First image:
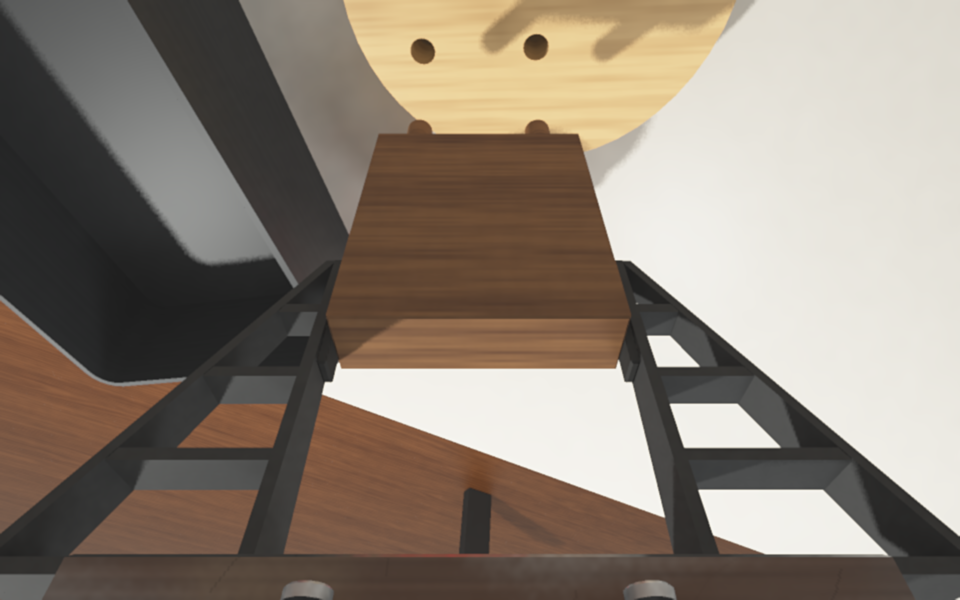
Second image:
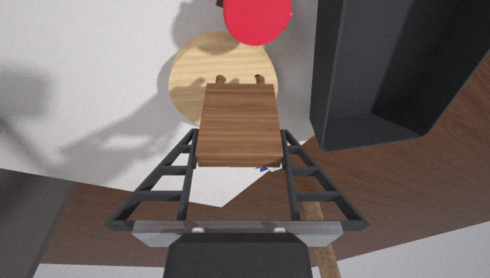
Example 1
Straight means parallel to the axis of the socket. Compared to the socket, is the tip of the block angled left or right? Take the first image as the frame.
Left.
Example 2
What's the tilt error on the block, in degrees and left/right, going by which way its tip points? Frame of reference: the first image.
3° left
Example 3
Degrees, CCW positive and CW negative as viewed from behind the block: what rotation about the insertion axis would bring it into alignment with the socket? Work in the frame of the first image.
3°
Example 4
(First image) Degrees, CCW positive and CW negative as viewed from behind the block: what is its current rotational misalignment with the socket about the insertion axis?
-3°
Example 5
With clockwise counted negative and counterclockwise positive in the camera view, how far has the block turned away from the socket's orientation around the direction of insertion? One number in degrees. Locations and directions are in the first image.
-3°
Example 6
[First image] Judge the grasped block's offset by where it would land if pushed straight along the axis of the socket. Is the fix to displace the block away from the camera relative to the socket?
No
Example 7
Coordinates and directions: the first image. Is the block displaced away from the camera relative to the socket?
Yes
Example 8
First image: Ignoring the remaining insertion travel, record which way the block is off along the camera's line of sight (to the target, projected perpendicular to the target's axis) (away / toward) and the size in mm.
Away, 14.7 mm
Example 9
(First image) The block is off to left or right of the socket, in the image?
Right
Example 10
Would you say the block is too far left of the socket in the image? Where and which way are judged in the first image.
No
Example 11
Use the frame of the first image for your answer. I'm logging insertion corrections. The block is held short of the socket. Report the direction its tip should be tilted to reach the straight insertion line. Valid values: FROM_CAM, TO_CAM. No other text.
TO_CAM
